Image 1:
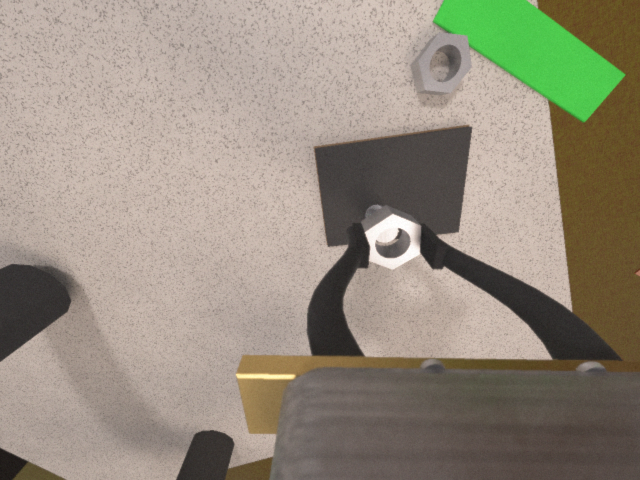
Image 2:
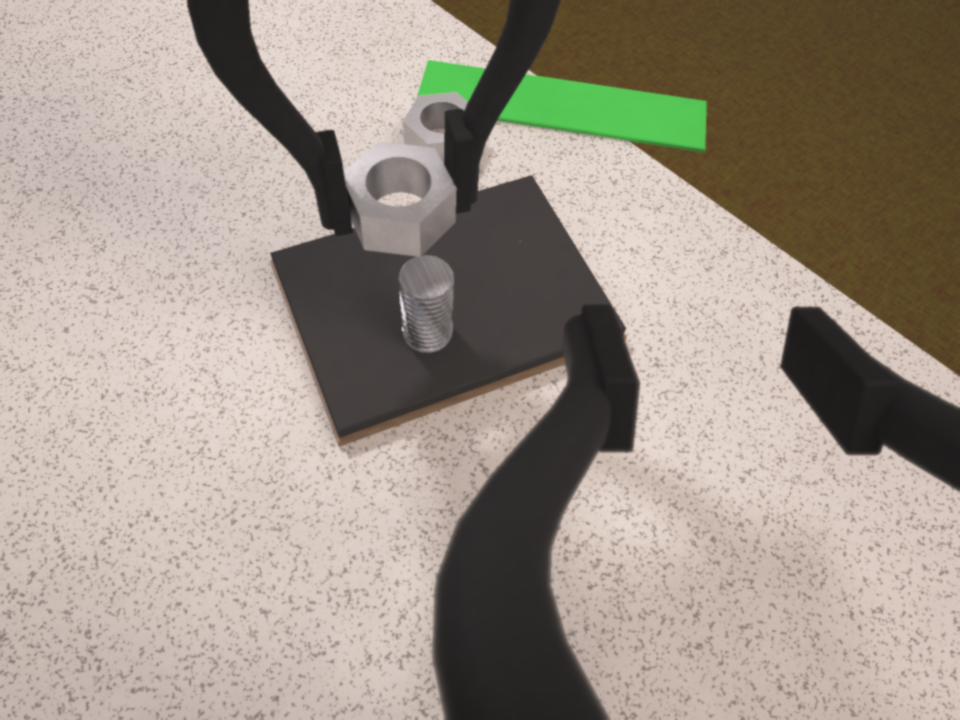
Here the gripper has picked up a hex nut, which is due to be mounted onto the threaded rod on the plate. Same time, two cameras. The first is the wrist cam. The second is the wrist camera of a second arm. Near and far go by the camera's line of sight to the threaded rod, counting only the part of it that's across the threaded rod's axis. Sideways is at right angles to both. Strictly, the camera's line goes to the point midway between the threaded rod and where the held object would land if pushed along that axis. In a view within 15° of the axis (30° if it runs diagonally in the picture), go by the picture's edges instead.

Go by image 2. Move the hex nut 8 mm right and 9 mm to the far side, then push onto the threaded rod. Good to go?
Not yet. That move goes the wrong way. Shift the hex nut 8 mm right and 9 mm to the near side. Then guide it straight on.

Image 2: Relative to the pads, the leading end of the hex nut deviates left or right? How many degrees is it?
0 degrees

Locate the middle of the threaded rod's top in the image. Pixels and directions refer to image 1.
(385, 231)

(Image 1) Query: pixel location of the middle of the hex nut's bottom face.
(386, 231)

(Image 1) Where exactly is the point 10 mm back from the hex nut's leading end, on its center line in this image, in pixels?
(389, 238)

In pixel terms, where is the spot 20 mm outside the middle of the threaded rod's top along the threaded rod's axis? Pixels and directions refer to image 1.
(392, 243)

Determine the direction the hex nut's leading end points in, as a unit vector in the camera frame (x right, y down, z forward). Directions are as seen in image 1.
[0.01, -0.44, 0.90]

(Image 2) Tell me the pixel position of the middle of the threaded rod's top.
(426, 275)

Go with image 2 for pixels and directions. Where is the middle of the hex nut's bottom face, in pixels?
(400, 216)

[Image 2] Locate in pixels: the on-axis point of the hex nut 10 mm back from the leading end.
(399, 196)

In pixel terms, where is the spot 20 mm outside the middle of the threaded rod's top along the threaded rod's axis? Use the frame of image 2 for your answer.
(425, 240)

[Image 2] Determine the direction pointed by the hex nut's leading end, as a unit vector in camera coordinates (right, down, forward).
[-0.05, 0.50, 0.87]

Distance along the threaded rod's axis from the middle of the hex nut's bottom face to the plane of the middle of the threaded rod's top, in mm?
22 mm

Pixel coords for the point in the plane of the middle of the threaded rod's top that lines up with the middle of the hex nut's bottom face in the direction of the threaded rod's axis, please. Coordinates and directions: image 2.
(403, 257)

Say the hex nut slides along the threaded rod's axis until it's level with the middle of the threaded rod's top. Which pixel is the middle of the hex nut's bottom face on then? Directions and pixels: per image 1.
(379, 219)
